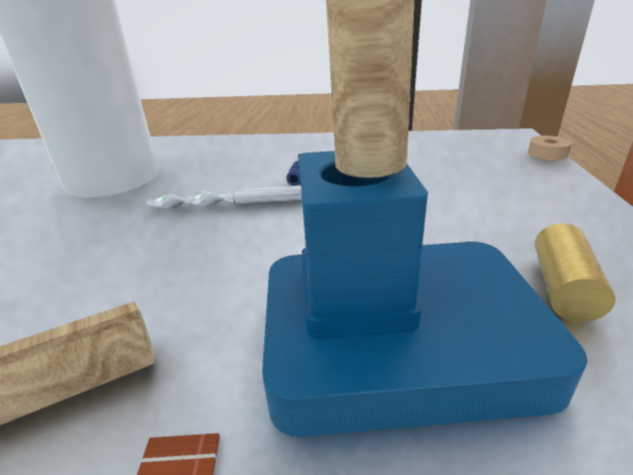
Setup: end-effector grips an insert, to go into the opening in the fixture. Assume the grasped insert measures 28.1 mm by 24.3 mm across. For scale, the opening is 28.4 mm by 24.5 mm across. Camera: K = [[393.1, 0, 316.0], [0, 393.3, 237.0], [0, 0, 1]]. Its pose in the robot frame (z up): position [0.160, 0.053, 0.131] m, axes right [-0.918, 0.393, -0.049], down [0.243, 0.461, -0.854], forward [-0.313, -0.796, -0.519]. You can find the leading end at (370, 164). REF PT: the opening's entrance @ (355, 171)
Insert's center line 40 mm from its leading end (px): (369, 33)
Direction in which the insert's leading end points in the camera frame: [0.08, 0.84, 0.53]
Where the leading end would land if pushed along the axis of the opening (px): (370, 173)
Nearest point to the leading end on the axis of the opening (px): (355, 162)
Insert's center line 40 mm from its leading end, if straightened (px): (374, 33)
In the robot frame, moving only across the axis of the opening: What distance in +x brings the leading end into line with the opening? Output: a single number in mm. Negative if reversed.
3.8
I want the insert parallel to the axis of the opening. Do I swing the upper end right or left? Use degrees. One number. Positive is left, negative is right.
-2
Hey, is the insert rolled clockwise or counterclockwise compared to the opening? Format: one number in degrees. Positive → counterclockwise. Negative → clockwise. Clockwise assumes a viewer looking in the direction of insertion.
-10
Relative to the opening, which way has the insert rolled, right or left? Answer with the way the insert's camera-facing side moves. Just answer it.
Left
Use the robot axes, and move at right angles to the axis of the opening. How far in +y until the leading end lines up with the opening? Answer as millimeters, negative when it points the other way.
-4.2
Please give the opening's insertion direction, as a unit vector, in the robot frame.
[0.00, 0.00, -1.00]
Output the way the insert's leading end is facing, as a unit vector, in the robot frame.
[-0.04, 0.00, -1.00]
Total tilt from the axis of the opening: 2 degrees
